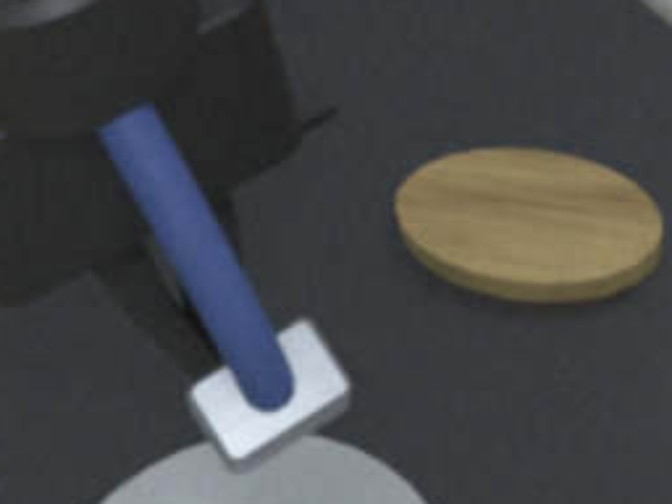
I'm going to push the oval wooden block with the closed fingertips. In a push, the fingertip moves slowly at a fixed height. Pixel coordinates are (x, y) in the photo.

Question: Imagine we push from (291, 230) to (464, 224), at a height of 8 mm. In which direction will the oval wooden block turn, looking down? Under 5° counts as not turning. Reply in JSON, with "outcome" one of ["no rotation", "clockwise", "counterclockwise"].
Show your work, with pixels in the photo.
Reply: In the photo, it goes mostly right.
The center of mass is at (529, 223).
The push's line passes through the center of mass.
Pushing right, through the center of mass, slides it with almost no turn.
Answer: {"outcome": "no rotation"}
